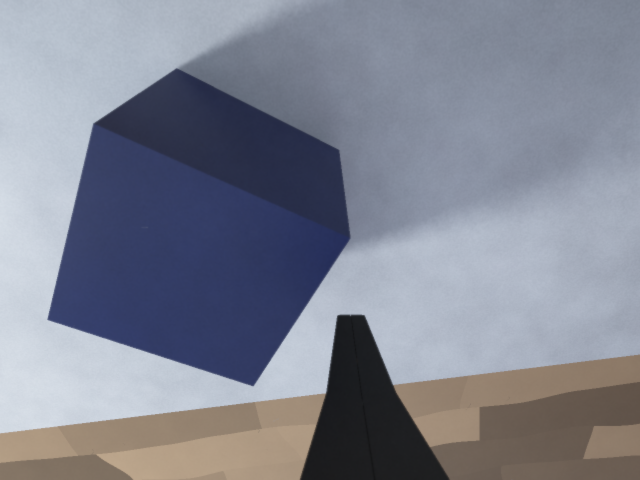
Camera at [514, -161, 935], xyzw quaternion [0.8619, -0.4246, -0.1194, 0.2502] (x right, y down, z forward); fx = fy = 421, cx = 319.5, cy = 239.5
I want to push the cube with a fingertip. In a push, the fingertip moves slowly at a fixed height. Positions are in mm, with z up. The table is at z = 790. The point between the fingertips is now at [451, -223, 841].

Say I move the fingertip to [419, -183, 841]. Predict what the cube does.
It slides, and turns clockwise by about 40° (seen from above).

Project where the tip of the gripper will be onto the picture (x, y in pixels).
[180, 322]

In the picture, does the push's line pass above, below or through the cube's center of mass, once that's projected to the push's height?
Below it

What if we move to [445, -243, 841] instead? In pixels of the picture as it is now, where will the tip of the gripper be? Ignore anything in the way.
[386, 358]

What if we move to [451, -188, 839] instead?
[251, 259]
